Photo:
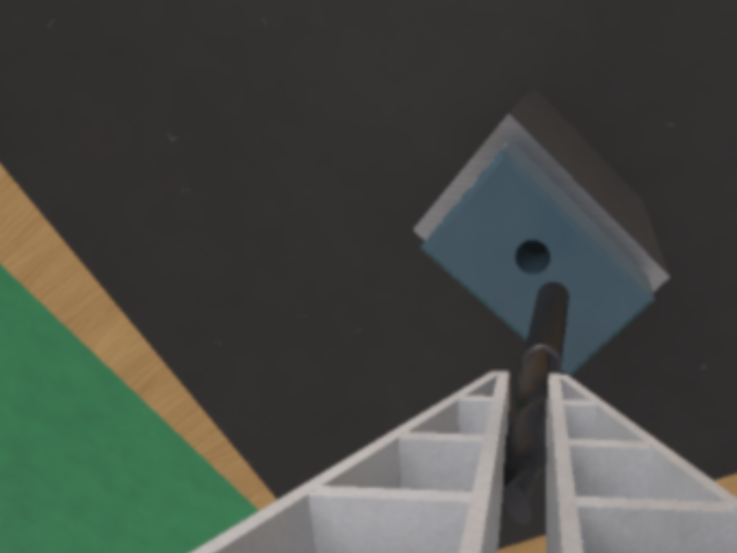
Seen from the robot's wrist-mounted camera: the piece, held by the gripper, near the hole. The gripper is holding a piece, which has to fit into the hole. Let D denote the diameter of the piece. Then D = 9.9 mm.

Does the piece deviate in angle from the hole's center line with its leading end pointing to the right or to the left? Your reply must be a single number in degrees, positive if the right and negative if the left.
1

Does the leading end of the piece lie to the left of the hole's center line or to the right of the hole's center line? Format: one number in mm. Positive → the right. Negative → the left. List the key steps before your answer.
Leading end at (553, 295), hole at (532, 257)
Gap along the axis ≈ 29.6 mm
Pushed straight in, it lands at (556, 265)
Its miss has a component of 25.0 px to the right
Scale that way ≈ 2.95 px/mm
Offset = 25.0 / 2.95 = 8.5 mm
So: 8.5

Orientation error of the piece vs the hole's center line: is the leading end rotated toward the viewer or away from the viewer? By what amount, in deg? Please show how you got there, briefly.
Leading end at (553, 295)
50 mm back along its center line: (538, 380)
If it were straight, that would be at (545, 370)
The difference has a component of 10.6 px away from the viewer
At about 3.79 px/mm, that's 10.6 / 3.79 = 2.8 mm
Its tail end leans asin(2.8 / 50) = 3° that way, so its leading end points toward the viewer
So: 3° toward

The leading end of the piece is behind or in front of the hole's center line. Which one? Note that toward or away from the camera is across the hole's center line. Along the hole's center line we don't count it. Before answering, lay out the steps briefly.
Leading end at (553, 295), hole at (532, 257)
Gap along the axis ≈ 29.6 mm
Pushed straight in, it lands at (556, 265)
Its miss has a component of 3.8 px away from the viewer
Scale that way ≈ 2.9 px/mm
Offset = 3.8 / 2.9 = 1.3 mm
So: behind

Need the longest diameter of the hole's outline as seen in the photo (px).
36

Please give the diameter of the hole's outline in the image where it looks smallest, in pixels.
35

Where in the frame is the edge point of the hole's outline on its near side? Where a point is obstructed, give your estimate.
(535, 239)

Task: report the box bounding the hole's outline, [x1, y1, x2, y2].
[514, 239, 550, 274]

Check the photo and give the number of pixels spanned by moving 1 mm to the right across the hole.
3.0

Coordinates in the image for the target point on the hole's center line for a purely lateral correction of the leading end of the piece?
(526, 287)
